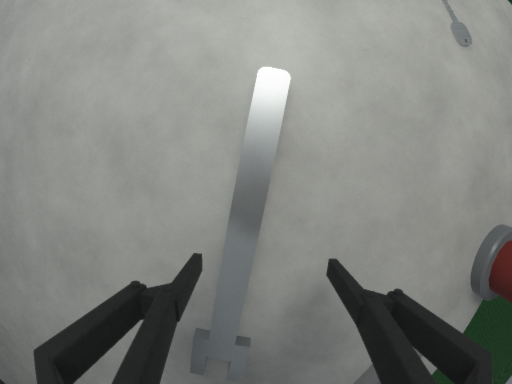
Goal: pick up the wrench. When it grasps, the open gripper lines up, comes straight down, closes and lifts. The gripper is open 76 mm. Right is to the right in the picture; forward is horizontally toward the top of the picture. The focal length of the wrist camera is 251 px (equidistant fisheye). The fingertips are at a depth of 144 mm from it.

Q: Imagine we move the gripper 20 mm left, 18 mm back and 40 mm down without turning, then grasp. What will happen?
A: It's held firmly, and lifts cleanly.
